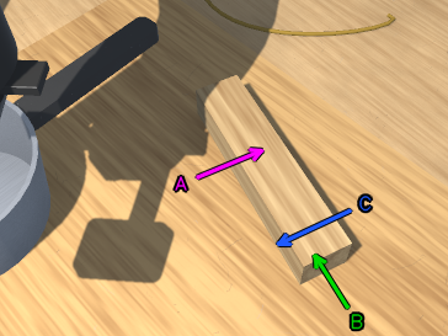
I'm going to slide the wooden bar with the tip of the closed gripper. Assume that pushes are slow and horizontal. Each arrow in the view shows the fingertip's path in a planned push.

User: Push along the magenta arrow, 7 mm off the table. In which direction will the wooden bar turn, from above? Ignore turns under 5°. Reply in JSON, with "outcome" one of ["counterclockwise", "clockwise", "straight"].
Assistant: {"outcome": "clockwise"}
